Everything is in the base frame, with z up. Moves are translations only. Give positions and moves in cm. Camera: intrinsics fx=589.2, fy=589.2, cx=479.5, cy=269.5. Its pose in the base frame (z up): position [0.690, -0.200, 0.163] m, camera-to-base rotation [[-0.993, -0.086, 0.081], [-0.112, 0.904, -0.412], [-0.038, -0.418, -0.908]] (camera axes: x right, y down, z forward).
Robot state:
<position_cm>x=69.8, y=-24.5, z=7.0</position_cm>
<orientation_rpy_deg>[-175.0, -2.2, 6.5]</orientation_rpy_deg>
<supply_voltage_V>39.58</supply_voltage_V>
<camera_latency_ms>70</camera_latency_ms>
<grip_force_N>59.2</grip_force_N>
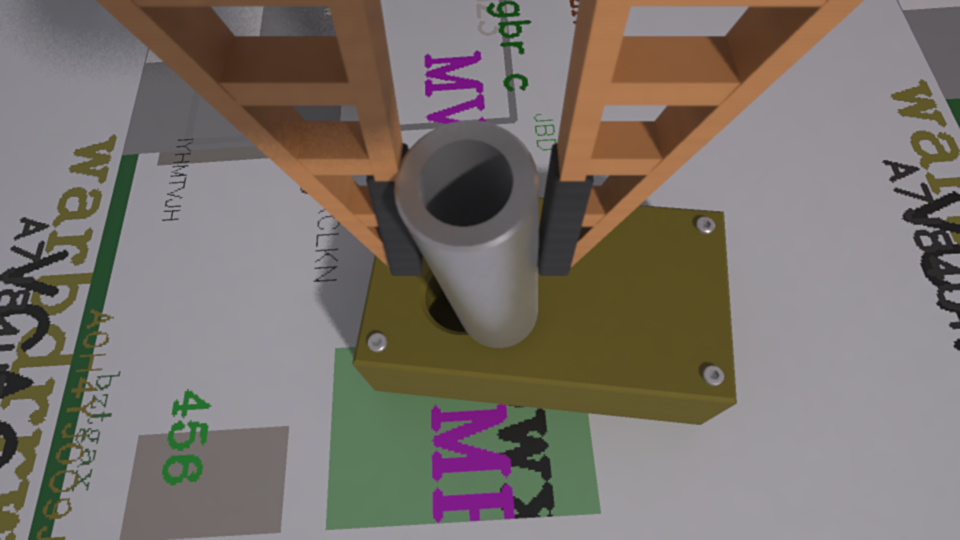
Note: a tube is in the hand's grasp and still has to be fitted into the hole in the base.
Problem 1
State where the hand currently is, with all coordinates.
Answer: x=69.8, y=-24.5, z=7.0
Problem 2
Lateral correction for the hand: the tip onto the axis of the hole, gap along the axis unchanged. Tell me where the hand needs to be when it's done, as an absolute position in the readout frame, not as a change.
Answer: x=70.7, y=-24.9, z=7.0
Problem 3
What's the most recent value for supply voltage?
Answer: 39.58 V
